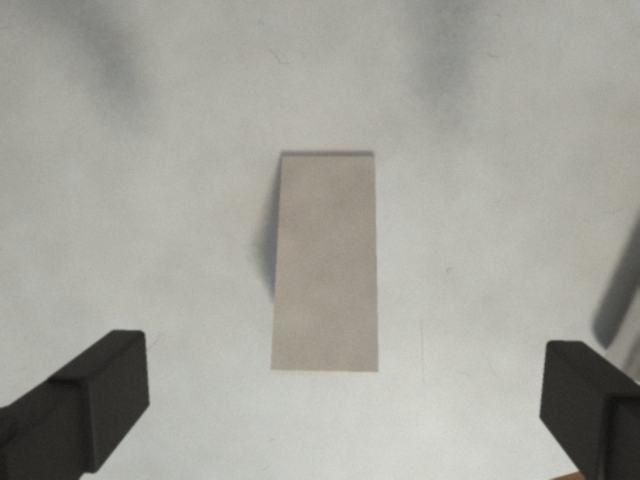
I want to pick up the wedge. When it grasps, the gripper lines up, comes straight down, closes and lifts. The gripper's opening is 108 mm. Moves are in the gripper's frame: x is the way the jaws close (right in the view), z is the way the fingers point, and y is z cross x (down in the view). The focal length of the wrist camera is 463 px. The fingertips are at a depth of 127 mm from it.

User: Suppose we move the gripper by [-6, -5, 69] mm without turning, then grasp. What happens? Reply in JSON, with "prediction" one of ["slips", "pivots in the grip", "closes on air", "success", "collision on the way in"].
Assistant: {"prediction": "success"}

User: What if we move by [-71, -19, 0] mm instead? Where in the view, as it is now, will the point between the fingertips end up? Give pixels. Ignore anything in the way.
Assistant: [83, 303]

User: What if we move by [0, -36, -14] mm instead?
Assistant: [342, 255]

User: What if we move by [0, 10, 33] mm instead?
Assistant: [341, 359]

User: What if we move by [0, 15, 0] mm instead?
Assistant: [340, 424]
